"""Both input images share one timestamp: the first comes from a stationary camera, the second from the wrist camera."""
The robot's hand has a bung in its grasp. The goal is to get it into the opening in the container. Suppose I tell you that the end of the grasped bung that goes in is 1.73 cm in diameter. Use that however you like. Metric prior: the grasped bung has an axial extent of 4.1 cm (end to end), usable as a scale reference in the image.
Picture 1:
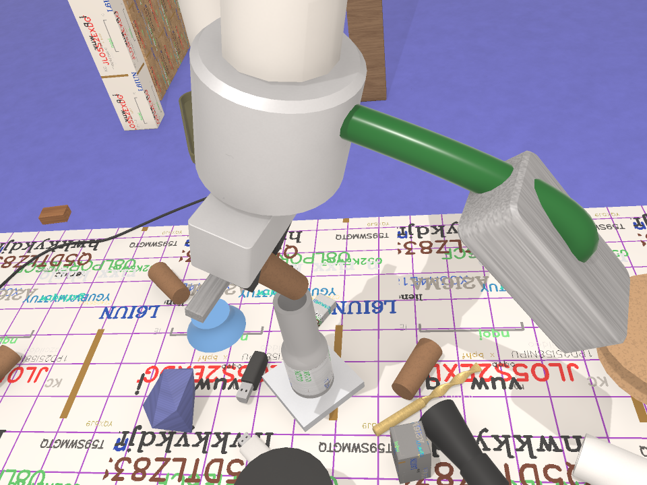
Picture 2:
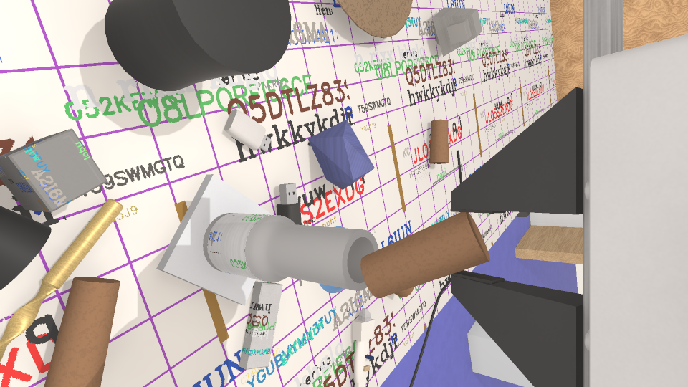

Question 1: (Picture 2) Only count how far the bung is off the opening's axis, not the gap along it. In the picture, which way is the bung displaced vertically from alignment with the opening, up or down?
Down
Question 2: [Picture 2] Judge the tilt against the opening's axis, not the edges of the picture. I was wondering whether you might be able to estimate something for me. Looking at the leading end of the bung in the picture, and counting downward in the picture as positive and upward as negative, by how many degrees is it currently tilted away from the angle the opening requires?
+28°
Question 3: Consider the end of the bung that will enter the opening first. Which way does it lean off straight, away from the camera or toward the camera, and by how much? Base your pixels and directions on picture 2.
Toward the camera, 10°
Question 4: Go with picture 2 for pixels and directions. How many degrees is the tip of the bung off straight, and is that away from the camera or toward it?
10°, toward the camera
